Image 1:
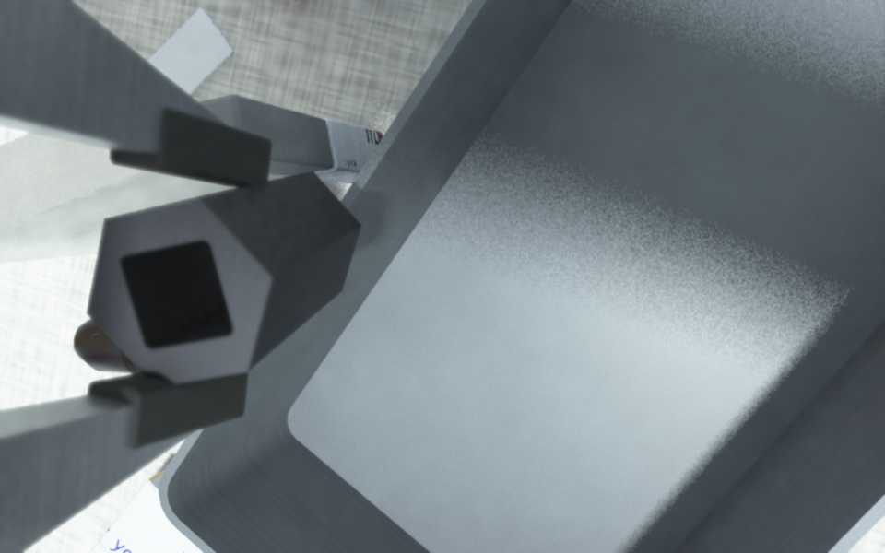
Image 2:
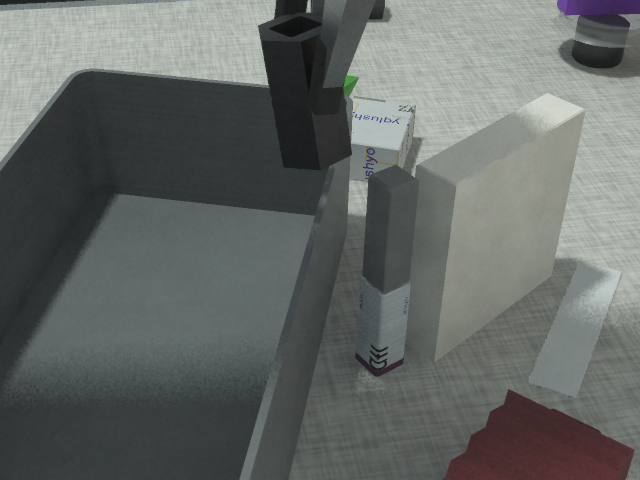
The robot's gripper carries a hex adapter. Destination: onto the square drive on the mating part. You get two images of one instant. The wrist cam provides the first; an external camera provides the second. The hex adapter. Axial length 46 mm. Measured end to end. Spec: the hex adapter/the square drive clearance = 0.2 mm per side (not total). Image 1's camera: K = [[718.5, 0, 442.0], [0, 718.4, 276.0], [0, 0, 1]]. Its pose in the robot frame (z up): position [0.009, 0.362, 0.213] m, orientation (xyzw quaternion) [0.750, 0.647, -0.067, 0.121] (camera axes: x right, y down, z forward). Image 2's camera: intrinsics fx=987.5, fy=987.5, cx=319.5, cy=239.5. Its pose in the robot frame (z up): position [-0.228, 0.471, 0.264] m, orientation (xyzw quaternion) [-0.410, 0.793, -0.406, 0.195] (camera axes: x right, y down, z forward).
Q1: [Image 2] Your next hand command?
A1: Swing the hex adapter's back end 9.2 degrees to the right and 2.8 degrees nearer to the camera, pivoting on its leading end. Move the hex adapter 27.0 mm to the right and 8.8 mm nearer to the camera. Then guide it straight on.
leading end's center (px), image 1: (295, 238)
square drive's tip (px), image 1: (211, 130)
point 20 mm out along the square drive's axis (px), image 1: (145, 119)
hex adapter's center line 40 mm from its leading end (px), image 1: (196, 286)
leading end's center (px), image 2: (315, 152)
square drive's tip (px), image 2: (394, 176)
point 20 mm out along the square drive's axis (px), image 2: (398, 124)
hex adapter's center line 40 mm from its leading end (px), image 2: (298, 42)
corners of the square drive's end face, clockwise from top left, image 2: (371, 173), (396, 164), (416, 178), (391, 188)
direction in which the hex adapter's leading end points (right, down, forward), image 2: [0.13, 0.83, 0.54]
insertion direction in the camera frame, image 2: [-0.02, 0.80, 0.59]
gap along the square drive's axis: 2.4 mm
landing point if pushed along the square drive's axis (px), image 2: (315, 158)
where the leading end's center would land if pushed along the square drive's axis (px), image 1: (300, 237)
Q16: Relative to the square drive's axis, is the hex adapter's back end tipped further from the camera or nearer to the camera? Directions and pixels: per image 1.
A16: nearer
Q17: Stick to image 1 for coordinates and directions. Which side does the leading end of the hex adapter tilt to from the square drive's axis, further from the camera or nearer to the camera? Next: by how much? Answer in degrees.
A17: further, 7.0 degrees
